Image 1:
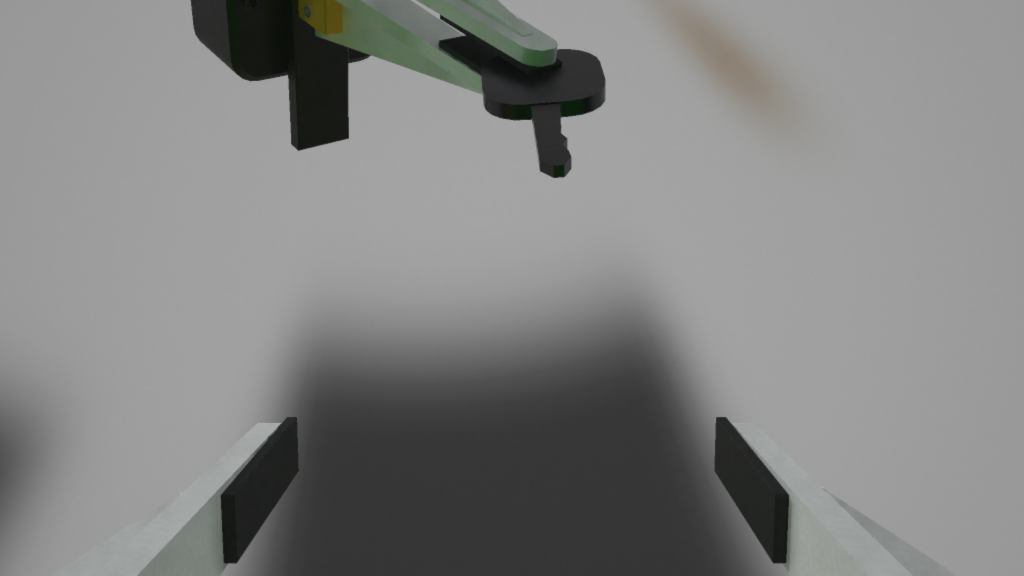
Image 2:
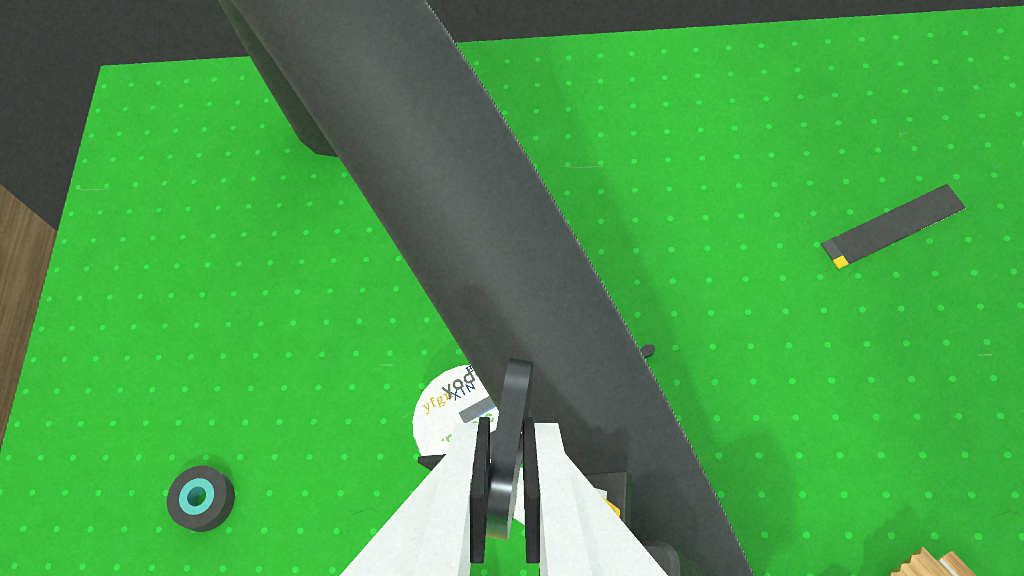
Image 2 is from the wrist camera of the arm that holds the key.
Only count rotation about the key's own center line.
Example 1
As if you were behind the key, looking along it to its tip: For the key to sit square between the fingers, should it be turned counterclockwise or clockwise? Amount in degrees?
Counterclockwise, 9°
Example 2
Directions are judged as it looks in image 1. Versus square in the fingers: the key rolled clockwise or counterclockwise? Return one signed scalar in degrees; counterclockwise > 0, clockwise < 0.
9
